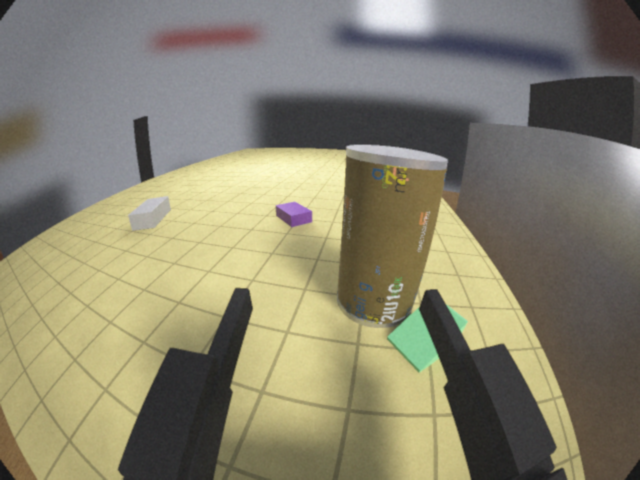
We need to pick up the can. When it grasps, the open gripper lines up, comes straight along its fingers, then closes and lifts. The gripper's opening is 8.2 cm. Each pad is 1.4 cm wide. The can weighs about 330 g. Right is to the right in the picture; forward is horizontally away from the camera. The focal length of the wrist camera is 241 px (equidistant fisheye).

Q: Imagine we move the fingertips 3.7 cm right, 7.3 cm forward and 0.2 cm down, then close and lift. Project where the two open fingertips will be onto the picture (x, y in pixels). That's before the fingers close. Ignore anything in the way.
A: [326, 234] and [430, 237]

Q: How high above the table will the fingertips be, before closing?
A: 5.9 cm

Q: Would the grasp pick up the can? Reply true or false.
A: true

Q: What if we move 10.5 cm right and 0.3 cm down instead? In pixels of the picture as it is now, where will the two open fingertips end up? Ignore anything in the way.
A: [457, 300] and [545, 289]

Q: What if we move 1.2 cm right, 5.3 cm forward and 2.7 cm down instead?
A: [290, 278] and [403, 278]
